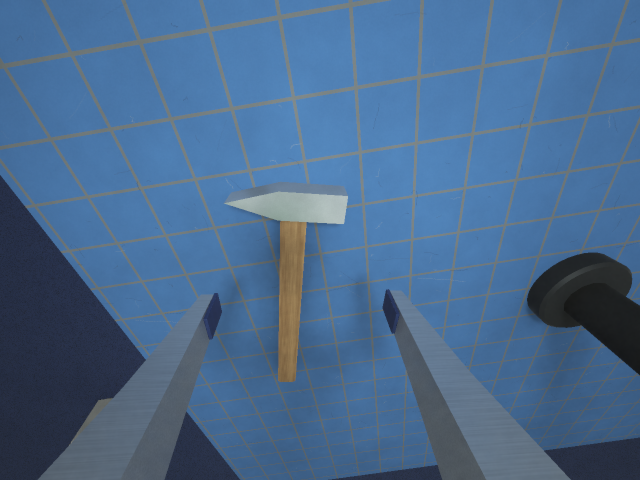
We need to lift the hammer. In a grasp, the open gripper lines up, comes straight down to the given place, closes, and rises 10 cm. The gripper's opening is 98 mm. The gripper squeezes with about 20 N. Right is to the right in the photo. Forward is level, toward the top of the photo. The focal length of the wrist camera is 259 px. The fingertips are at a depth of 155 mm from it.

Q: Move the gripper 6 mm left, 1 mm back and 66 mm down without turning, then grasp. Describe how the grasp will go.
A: The fingers miss it, and close on air.

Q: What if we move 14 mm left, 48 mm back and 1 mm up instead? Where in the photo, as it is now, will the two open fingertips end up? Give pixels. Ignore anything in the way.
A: [213, 355] and [356, 350]

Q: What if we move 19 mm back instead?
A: [226, 324] and [380, 320]
